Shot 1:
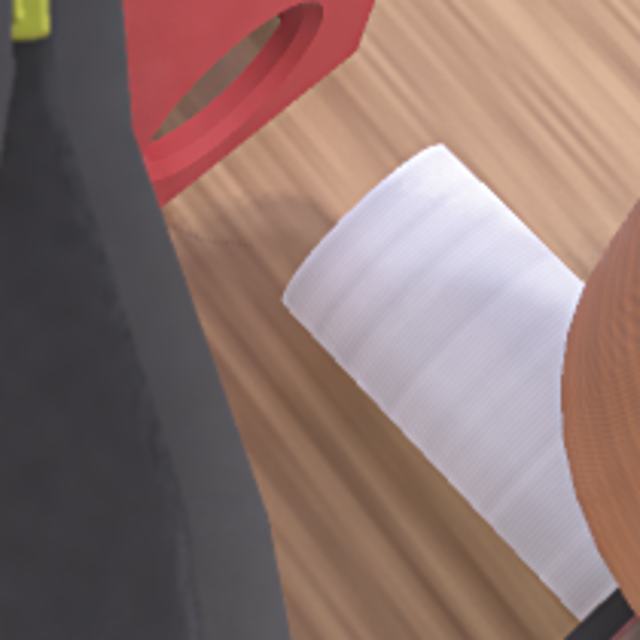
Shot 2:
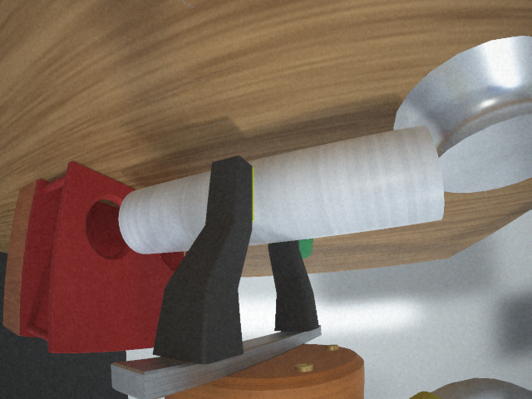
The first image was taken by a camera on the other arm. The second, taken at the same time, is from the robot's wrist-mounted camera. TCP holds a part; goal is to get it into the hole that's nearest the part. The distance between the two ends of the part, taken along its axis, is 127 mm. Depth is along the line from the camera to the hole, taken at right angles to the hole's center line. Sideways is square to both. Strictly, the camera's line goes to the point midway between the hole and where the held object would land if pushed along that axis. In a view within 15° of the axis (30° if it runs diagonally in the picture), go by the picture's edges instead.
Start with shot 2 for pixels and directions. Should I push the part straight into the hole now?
Yes. It's lined up and straight, so slide it straight in.
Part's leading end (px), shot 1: (364, 225)
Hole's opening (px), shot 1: (232, 91)
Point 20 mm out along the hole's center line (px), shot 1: (329, 191)
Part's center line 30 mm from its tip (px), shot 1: (522, 387)
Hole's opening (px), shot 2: (112, 226)
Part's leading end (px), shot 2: (143, 221)
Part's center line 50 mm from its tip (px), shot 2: (229, 207)
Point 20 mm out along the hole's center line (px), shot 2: (134, 222)
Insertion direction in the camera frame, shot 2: [-0.91, 0.16, 0.40]
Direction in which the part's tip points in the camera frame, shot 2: [-0.91, 0.16, 0.40]
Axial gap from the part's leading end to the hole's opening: 26.8 mm
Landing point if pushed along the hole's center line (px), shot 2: (111, 227)
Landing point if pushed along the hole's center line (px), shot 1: (233, 91)
